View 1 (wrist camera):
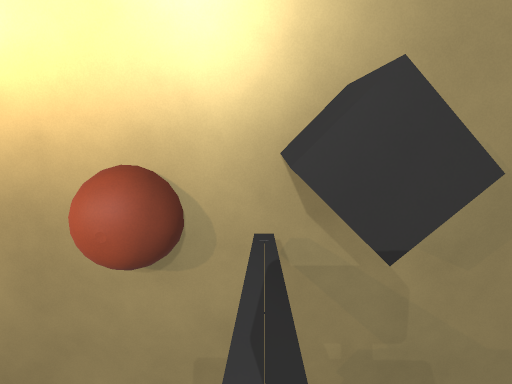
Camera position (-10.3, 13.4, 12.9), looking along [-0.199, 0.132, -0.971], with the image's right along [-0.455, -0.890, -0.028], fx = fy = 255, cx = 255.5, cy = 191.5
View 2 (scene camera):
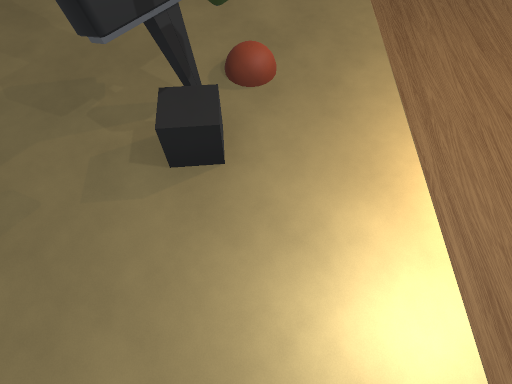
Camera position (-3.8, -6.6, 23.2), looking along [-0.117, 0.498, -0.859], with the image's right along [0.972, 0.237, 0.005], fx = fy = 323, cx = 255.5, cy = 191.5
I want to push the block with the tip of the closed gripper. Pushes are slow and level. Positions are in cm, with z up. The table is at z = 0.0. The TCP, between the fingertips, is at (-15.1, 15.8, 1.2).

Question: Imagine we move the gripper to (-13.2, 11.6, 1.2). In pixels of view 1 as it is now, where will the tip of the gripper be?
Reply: (326, 169)

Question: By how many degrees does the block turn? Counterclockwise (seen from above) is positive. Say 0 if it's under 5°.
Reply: -12
